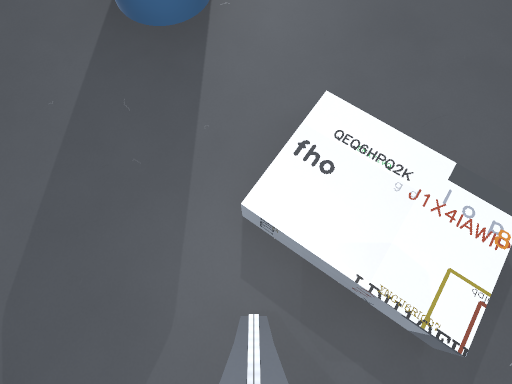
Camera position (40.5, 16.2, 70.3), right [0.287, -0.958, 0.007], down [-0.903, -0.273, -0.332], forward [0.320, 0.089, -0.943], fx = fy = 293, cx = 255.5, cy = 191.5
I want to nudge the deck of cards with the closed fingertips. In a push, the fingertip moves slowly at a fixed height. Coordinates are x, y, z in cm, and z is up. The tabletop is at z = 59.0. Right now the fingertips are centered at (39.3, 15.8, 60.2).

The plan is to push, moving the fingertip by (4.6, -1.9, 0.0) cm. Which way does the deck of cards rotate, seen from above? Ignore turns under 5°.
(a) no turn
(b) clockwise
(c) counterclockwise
b
